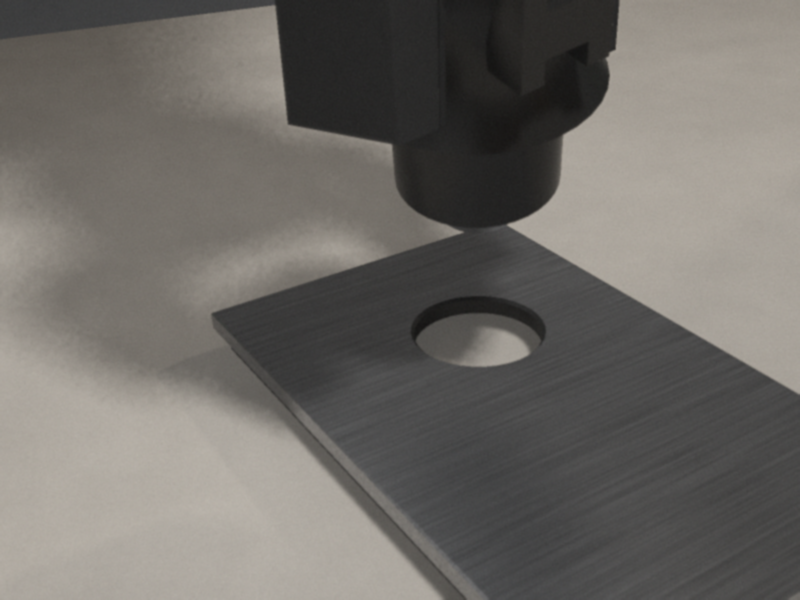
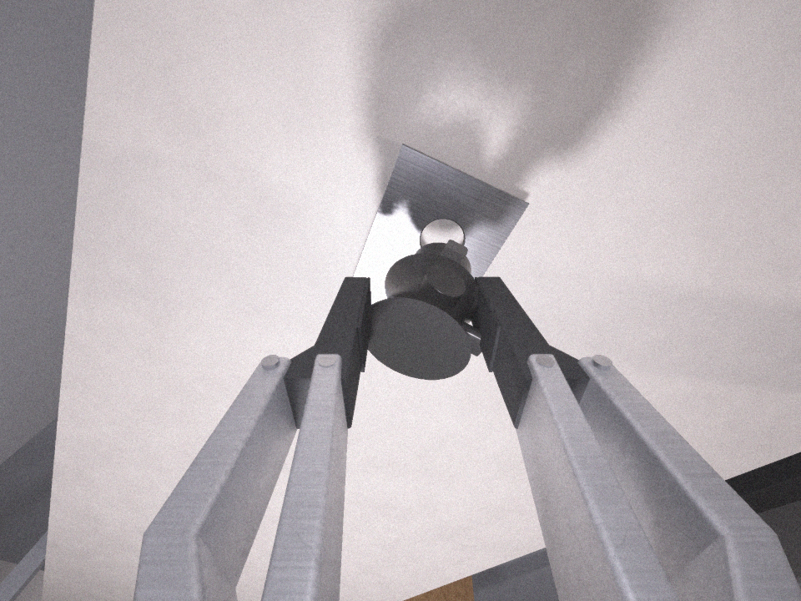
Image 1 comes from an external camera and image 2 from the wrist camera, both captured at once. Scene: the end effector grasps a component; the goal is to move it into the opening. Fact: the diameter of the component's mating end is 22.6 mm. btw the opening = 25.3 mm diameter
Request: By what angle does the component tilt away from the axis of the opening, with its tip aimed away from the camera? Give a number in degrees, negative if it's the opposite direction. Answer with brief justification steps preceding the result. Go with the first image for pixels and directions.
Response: If it were straight, the component would be seen about 65° from end-on
It's seen about 49° from end-on
Its back end leans 65 - 49 = 16° towards the camera, so its tip points away from the camera
Final answer: 16

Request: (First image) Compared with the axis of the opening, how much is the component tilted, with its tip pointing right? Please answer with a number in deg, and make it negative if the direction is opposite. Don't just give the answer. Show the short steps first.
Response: Tip at [477, 205]
30 mm back along its center line: [476, 66]
If it were straight, that would be at [477, 44]
The difference has a component of 1.2 px left
At about 6.02 px/mm, that's 1.2 / 6.02 = 0.2 mm
Its back end leans asin(0.2 / 30) = 0° that way
Final answer: 0

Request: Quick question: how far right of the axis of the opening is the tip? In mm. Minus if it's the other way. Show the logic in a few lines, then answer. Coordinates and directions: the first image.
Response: Tip at [477, 205], opening at [478, 329]
Gap along the axis ≈ 26.9 mm
Pushed straight in, it lands at [477, 330]
Its miss has a component of 0.3 px left
Scale that way ≈ 5.09 px/mm
Offset = 0.3 / 5.09 = 0.1 mm
Final answer: -0.1
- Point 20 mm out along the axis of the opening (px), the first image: [477, 238]
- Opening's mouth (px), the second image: [442, 240]
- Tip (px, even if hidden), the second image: [444, 260]
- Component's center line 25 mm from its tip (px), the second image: [432, 290]
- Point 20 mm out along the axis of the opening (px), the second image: [444, 254]
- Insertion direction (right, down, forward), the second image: [0.06, -0.53, 0.84]
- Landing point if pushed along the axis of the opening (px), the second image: [441, 241]

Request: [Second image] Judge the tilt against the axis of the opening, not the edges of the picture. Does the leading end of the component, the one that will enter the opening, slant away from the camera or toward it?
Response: toward

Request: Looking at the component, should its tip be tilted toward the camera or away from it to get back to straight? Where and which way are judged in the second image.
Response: away
